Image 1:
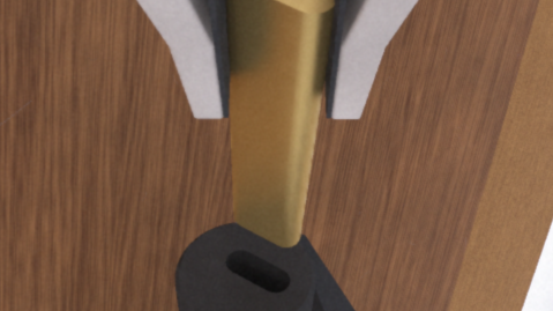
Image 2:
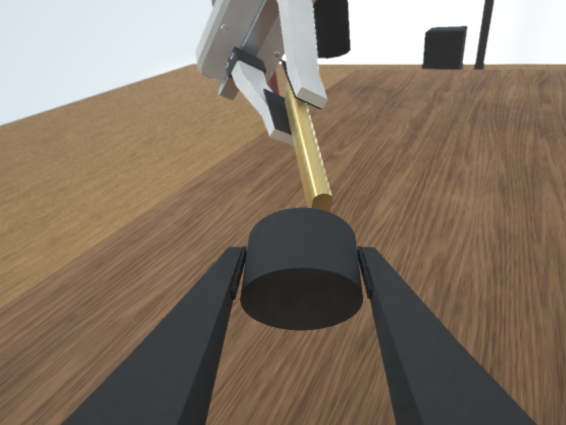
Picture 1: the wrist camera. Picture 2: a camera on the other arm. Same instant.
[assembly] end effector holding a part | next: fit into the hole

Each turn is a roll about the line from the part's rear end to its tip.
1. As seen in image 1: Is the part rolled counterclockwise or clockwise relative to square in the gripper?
Clockwise

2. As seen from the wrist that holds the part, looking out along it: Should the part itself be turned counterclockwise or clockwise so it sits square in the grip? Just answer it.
Counterclockwise
